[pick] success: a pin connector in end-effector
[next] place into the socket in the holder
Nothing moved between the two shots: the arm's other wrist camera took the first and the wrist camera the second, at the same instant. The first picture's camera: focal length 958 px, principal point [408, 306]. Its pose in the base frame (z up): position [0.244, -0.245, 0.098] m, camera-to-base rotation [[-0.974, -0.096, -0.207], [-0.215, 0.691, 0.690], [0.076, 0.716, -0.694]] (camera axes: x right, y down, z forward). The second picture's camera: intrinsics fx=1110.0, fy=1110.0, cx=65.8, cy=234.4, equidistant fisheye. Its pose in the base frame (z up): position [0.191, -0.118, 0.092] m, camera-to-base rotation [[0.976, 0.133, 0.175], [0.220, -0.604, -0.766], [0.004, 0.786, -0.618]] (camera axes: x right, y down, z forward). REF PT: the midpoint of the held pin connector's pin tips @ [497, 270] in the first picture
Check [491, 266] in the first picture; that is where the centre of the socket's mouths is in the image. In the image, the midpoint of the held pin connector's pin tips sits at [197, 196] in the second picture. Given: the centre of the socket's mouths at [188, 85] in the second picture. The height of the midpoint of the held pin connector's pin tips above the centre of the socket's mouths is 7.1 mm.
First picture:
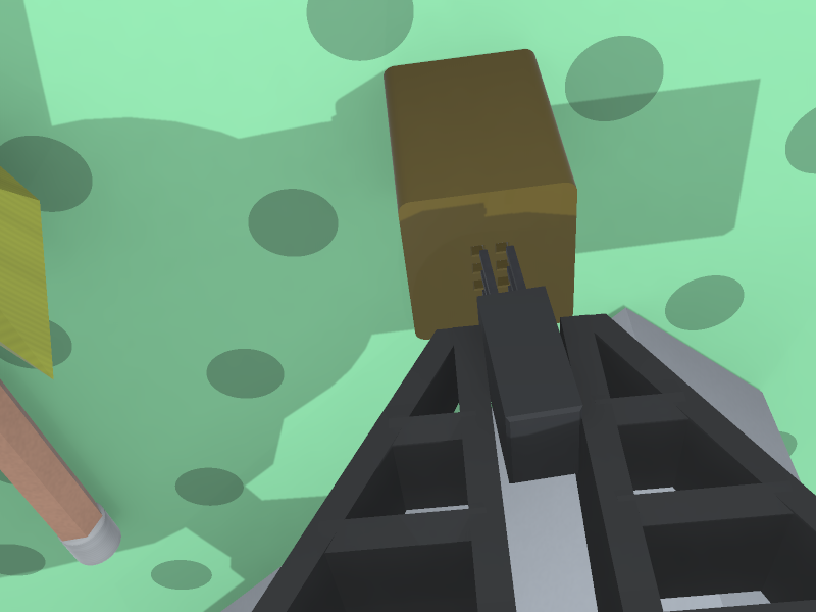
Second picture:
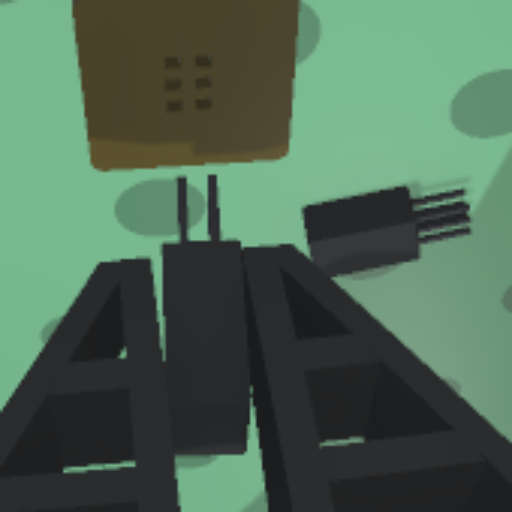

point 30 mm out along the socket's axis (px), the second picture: [220, 397]
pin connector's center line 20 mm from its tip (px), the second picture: [207, 411]
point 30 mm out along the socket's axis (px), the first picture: [539, 510]
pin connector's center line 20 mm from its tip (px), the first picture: [540, 430]
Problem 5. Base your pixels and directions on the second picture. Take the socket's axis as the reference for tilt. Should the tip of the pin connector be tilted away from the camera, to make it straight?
Yes
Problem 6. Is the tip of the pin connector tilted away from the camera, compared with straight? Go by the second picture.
No
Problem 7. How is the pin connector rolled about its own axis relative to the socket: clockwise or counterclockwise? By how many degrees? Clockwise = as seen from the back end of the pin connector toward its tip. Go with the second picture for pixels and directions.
0°
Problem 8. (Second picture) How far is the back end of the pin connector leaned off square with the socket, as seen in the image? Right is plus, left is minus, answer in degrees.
-2°
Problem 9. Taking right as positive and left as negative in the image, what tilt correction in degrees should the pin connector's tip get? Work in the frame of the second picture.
-2°
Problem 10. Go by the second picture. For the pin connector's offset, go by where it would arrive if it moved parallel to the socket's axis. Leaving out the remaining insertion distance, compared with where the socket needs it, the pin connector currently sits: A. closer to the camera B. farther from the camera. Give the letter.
B
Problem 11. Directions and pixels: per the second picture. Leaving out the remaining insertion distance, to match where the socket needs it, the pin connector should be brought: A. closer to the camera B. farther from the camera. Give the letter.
A
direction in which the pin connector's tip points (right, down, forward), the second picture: [0.03, -0.82, 0.58]
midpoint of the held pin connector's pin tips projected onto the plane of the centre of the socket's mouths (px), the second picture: [190, 135]
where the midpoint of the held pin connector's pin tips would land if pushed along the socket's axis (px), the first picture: [487, 222]
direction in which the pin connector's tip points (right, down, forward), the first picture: [-0.11, -0.68, 0.73]
